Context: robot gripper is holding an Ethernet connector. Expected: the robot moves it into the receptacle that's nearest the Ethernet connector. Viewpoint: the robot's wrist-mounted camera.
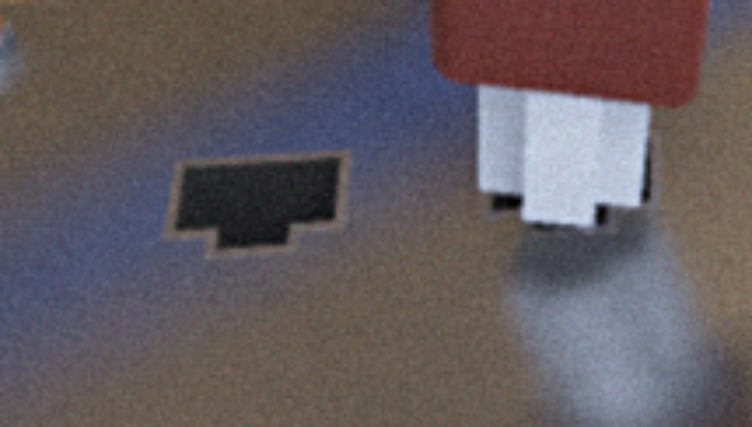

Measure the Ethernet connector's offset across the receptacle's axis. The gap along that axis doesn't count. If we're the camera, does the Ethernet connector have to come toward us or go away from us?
away from us
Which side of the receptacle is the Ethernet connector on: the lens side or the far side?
the lens side
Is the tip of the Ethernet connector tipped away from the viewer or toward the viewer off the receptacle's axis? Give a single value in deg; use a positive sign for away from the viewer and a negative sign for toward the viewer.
12
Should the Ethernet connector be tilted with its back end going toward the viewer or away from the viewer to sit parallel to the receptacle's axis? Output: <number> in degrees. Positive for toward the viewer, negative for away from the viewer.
-12
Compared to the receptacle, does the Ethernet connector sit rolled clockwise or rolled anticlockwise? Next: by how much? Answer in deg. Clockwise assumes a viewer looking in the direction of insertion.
2° clockwise
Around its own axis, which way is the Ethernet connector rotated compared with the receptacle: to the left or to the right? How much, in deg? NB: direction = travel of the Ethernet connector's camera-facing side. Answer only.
2° left
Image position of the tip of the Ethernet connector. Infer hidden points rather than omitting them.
(561, 163)
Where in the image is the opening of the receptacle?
(571, 174)
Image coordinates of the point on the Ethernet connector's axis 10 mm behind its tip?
(566, 71)
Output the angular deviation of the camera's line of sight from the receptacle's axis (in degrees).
49
